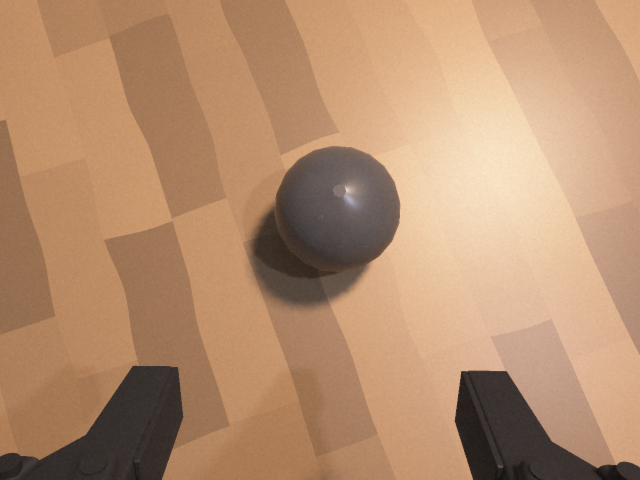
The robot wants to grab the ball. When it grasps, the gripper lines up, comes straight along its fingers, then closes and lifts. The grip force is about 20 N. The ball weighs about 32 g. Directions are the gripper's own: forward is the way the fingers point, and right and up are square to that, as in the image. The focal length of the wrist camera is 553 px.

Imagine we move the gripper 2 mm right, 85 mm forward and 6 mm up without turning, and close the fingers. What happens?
It's held firmly, and lifts cleanly.

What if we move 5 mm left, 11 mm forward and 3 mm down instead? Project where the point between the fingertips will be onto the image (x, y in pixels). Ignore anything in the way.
[301, 375]

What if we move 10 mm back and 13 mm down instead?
[317, 471]

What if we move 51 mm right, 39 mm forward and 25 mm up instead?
[502, 236]
